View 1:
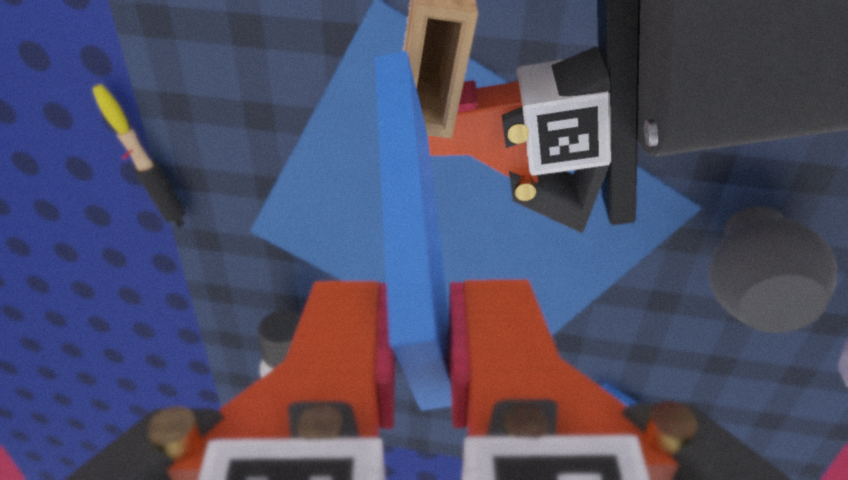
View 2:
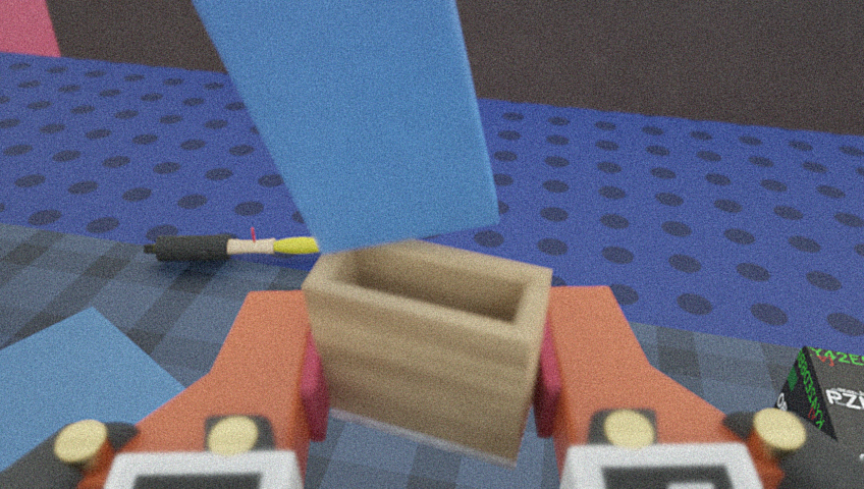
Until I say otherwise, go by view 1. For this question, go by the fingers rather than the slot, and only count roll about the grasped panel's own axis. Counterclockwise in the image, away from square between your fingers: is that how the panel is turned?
Yes
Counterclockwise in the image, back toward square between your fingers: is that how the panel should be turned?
No
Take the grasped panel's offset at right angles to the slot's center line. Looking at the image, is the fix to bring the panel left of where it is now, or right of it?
The fix is to bring it right.
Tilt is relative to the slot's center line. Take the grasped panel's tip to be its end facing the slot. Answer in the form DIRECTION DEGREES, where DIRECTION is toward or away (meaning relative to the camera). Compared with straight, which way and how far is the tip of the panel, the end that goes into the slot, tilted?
toward 11
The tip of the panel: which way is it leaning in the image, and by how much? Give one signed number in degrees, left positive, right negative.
4°
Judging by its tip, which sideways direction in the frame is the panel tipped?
Left
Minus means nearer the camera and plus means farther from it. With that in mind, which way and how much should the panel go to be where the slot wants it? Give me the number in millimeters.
-3.1 mm
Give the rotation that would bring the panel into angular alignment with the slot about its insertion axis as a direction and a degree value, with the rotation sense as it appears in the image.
clockwise 19 deg
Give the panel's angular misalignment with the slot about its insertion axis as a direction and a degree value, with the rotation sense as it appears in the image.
anticlockwise 19 deg
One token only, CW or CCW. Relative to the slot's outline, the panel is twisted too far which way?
CCW
